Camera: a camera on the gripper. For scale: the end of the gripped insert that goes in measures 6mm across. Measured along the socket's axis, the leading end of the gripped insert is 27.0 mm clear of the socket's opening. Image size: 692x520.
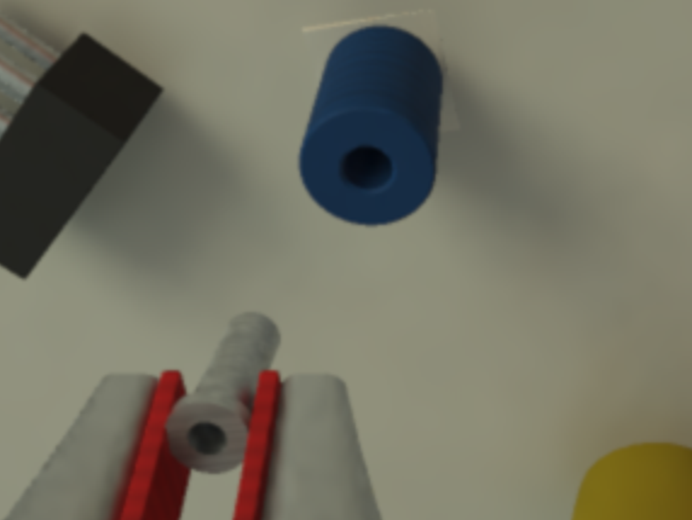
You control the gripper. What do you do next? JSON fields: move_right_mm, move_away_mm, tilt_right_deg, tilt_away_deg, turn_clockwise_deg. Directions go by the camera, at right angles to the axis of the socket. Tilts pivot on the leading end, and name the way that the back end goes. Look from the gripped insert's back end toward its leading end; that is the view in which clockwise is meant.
{"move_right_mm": 8.5, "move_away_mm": -8.0, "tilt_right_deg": 4, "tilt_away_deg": 9, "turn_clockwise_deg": 0}
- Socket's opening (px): x=367, y=169
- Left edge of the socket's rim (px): x=342, y=163
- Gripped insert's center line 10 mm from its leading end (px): x=231, y=385
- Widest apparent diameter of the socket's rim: 51 px
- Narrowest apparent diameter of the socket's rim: 43 px
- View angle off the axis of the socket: 31 degrees
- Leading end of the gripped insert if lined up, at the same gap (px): x=343, y=297
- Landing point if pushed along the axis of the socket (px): x=290, y=205
